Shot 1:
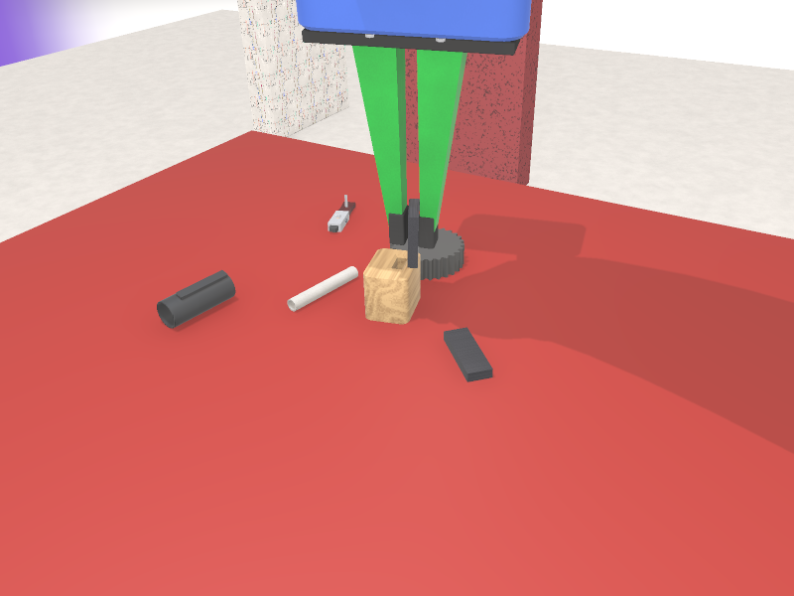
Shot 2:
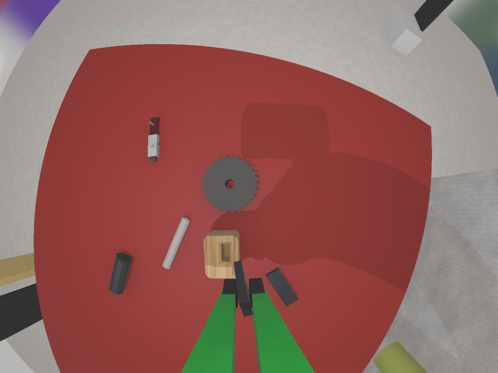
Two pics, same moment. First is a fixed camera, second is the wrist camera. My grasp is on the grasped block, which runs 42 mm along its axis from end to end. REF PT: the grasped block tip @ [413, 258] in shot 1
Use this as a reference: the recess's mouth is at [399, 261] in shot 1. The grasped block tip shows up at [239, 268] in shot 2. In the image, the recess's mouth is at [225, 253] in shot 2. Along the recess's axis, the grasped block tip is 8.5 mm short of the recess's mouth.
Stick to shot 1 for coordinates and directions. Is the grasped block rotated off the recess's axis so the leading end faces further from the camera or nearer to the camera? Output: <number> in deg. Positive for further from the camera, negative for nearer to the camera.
+20
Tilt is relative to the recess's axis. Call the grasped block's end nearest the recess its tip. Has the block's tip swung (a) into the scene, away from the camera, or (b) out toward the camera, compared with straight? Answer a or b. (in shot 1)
a
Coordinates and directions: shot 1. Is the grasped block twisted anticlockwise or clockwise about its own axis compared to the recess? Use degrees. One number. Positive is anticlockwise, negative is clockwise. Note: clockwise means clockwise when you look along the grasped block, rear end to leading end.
+12
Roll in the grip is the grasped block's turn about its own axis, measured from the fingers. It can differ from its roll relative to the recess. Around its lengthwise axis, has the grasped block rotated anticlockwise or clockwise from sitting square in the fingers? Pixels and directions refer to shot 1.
anticlockwise
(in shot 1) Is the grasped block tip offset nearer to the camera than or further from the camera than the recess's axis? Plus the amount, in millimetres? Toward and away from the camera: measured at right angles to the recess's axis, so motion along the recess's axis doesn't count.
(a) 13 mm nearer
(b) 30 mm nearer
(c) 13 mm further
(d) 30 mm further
a
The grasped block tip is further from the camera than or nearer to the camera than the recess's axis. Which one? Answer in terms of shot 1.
nearer
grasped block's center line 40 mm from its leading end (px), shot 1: [413, 210]
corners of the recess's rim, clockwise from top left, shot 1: [397, 255], [407, 256], [401, 268], [390, 266]
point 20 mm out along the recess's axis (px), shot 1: [398, 232]
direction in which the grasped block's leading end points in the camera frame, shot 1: [0.01, 0.62, 0.79]
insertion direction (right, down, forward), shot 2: [-0.01, 0.08, 1.00]
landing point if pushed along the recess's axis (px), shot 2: [239, 264]
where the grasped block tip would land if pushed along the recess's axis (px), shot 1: [413, 271]
